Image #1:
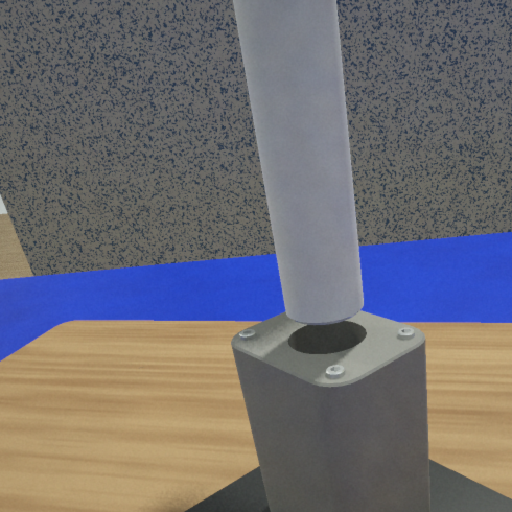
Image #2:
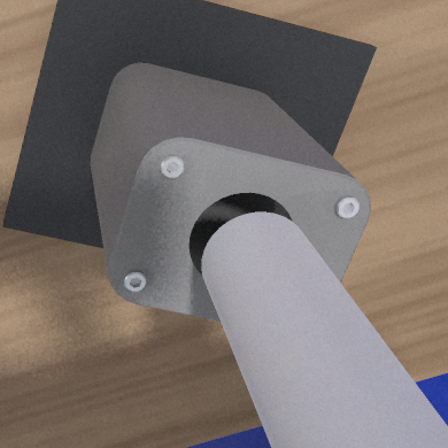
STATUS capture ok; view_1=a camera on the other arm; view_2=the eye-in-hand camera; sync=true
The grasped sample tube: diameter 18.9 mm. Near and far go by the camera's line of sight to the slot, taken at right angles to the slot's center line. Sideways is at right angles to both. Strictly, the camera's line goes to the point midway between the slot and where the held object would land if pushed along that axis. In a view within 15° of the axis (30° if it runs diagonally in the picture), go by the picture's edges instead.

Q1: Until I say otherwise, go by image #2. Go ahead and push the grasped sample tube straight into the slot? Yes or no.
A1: Yes. It's lined up and straight, so slide it straight in.
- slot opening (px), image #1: (327, 336)
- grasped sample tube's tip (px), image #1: (325, 310)
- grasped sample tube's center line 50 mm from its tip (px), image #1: (294, 71)
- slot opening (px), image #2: (242, 241)
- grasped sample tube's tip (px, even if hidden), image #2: (253, 258)
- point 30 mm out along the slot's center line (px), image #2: (294, 335)
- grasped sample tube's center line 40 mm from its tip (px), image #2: (339, 411)
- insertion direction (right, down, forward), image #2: [-0.05, -0.36, 0.93]
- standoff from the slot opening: 7 mm
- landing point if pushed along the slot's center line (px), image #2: (244, 241)
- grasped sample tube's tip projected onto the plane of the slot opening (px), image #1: (328, 336)
